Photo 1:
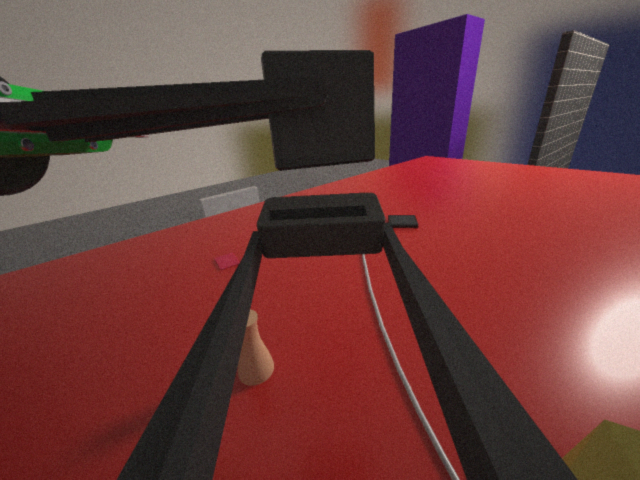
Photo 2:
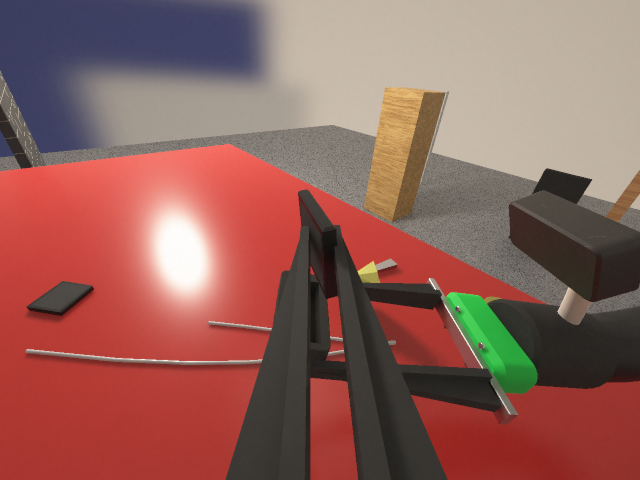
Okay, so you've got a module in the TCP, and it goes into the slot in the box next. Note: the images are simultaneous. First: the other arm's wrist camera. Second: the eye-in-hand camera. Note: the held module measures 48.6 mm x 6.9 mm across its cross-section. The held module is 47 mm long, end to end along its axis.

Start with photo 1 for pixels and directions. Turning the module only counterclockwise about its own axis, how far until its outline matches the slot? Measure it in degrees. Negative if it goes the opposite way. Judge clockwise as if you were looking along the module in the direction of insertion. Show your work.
Across its leading end, its midline runs from (279, 170) to (369, 161)
Matched to the slot, that would run from (279, 169) to (373, 161)
So it's rolled about 16° counterclockwise
Answer: -16
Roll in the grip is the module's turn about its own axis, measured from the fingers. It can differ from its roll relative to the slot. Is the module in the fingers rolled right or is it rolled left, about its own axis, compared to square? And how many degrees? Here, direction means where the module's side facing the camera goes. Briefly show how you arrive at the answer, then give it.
Across its leading end, its midline runs from (279, 170) to (369, 161)
Square in the fingers, that would run from (279, 169) to (373, 161)
So it's rolled about 16° right
Answer: right, 16°
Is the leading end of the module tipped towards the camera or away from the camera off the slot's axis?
towards
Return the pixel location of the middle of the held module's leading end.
(326, 165)
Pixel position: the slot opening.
(316, 212)
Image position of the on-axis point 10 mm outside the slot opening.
(315, 195)
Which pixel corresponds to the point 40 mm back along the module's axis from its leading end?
(319, 71)
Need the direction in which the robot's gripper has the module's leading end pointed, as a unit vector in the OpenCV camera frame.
[0.08, 0.94, 0.33]
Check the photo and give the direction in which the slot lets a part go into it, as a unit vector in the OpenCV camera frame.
[0.06, 0.82, 0.57]
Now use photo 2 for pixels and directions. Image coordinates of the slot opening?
(311, 308)
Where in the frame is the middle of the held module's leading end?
(318, 272)
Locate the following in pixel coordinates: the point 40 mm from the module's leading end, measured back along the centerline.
(315, 217)
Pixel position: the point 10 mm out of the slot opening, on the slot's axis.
(314, 297)
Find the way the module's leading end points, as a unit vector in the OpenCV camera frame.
[0.05, 0.82, 0.56]
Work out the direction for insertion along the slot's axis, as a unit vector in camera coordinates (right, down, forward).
[-0.22, 0.82, 0.52]
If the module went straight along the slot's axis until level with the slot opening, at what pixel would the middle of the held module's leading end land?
(310, 301)
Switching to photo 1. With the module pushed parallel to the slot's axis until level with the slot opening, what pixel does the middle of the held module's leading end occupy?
(328, 212)
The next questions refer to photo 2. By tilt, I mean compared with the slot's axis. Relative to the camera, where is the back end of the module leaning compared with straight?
Toward the camera
